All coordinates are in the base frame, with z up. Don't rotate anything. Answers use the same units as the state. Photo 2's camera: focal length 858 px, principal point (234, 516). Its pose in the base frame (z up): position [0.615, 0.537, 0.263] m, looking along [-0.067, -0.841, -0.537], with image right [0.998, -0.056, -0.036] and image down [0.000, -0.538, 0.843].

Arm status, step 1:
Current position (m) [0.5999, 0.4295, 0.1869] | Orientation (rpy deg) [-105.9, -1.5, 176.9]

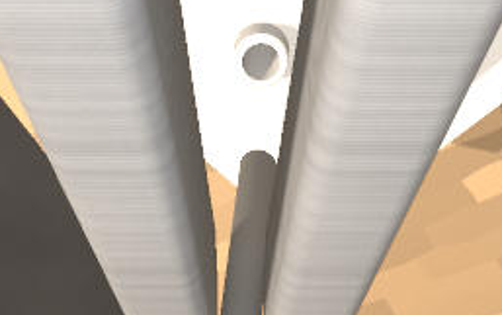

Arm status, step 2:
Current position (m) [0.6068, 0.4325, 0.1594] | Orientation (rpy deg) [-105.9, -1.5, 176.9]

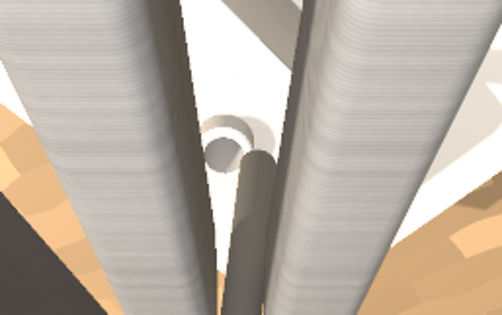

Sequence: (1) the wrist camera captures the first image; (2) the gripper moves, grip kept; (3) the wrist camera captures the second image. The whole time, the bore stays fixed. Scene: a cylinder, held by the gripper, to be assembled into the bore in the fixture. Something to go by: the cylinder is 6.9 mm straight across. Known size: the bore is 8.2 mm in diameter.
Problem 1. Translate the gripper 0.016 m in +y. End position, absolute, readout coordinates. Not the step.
[0.6068, 0.4485, 0.1594]
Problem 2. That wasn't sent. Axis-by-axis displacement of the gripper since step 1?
[0.0069, 0.0030, -0.0275]
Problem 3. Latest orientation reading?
[-105.9, -1.5, 176.9]
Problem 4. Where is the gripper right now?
[0.6068, 0.4325, 0.1594]
